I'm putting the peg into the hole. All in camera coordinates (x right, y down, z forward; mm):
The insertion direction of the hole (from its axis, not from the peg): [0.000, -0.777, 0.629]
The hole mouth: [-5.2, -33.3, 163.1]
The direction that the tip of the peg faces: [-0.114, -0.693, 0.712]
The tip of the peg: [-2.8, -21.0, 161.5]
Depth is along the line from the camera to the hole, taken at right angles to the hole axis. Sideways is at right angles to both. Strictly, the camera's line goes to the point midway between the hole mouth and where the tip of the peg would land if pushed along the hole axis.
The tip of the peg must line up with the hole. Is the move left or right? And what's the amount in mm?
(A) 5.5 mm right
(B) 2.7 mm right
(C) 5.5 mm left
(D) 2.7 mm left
D
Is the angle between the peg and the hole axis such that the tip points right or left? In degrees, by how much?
left, 6°
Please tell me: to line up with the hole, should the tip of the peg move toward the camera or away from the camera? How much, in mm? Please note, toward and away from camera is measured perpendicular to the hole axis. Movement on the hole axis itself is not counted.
toward, 6.4 mm
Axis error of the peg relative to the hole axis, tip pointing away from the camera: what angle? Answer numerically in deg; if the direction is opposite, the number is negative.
7
